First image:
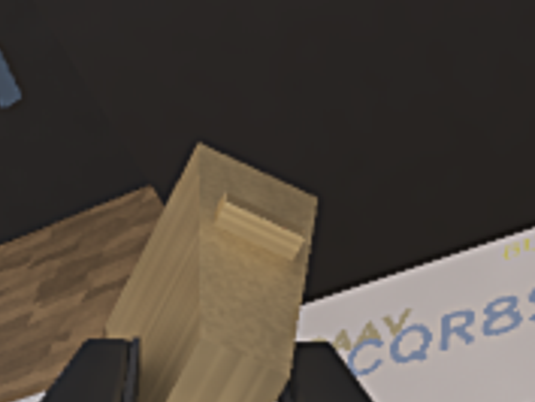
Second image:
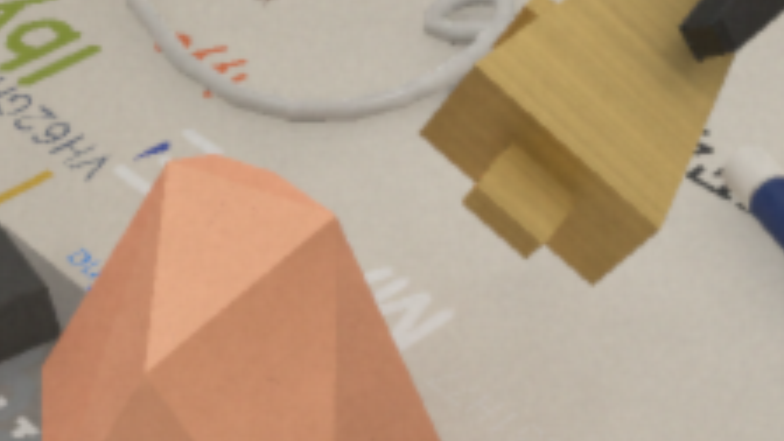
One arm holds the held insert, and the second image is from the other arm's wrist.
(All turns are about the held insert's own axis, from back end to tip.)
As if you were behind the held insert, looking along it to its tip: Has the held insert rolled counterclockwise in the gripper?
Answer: no
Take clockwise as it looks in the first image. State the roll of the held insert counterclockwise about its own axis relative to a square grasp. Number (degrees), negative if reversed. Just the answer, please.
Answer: -26
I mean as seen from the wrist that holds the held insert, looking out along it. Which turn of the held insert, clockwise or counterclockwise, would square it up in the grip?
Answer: counterclockwise
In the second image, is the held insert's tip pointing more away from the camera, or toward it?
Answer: toward
